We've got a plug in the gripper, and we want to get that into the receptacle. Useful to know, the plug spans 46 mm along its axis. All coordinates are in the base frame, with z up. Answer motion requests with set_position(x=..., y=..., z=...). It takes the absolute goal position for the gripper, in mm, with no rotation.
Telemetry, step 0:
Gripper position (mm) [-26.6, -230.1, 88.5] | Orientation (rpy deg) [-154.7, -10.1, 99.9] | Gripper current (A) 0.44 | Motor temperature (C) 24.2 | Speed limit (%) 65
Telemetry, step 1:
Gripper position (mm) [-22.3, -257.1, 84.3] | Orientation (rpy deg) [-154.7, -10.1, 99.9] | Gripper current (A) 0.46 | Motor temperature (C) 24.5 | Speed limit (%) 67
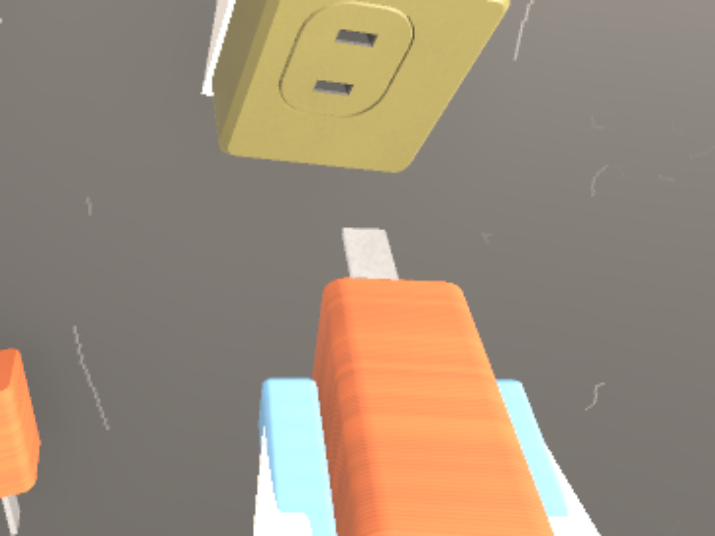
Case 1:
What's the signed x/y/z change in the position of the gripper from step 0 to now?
[4.3, -27.0, -4.2]
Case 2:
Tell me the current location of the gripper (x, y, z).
[-22.3, -257.1, 84.3]
